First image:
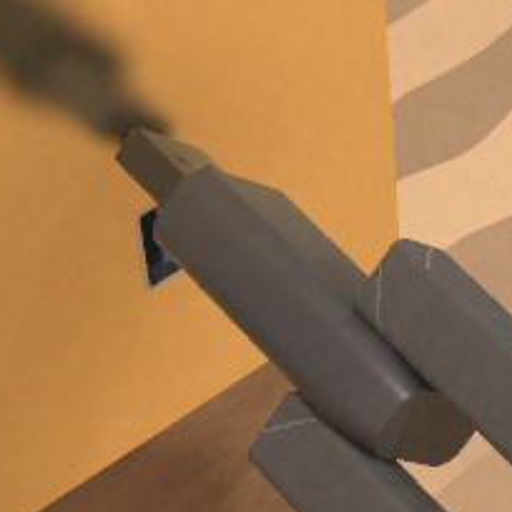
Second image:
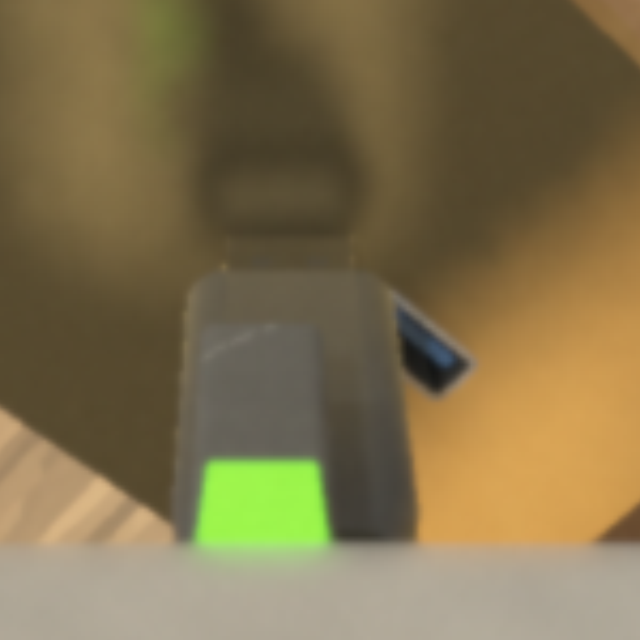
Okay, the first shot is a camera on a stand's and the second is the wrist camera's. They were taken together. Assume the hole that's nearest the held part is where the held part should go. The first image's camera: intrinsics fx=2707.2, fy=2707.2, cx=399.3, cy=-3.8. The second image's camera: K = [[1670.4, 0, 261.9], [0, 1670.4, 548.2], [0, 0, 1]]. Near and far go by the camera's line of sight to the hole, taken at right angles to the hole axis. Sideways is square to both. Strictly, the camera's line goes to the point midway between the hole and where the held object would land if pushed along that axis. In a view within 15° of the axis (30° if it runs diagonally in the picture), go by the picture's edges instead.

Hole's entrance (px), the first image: x=162, y=242
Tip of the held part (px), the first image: x=157, y=152
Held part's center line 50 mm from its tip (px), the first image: x=430, y=428
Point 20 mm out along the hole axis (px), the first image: x=265, y=343
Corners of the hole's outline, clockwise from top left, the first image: x=138, y=216, x=174, y=194, x=185, y=266, x=149, y=288
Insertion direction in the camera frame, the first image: [-0.63, -0.52, 0.58]
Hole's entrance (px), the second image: x=411, y=346
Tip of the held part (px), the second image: x=288, y=256
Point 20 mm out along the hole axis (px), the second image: x=433, y=453
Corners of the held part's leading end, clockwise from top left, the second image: x=226, y=234, x=351, y=234, x=350, y=276, x=226, y=276
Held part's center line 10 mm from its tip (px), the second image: x=289, y=306
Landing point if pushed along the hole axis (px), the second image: x=287, y=247
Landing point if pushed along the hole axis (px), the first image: x=147, y=143

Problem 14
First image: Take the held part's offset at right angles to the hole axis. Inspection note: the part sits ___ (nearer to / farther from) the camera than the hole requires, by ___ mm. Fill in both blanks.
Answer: Nearer to, 15.4 mm

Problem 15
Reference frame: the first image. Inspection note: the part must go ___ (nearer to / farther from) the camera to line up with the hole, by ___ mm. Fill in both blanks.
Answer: Farther from, 15.4 mm

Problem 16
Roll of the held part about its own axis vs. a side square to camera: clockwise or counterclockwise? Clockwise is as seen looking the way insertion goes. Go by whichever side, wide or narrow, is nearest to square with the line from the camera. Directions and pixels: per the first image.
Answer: Counterclockwise

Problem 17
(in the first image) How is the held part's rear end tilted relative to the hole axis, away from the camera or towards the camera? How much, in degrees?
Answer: Towards, 1°

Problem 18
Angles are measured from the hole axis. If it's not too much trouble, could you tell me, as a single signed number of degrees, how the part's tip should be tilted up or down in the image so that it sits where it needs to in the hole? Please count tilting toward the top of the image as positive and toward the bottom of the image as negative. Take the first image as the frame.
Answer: -2°

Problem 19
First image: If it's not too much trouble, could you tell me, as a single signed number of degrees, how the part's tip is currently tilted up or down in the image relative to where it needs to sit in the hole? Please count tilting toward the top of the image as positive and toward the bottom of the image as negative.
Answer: +2°

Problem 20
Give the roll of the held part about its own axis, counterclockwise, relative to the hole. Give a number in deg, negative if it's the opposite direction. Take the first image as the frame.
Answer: 42

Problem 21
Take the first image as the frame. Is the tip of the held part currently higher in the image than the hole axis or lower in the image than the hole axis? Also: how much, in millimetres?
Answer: Higher, 6.9 mm

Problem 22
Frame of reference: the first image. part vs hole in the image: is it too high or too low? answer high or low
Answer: high

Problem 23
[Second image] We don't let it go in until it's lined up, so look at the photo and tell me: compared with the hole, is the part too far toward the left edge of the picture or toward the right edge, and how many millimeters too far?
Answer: Toward the left edge, 10.6 mm

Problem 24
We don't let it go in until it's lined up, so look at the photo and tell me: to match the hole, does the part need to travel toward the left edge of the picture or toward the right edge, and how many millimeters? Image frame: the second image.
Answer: Toward the right edge, 10.6 mm
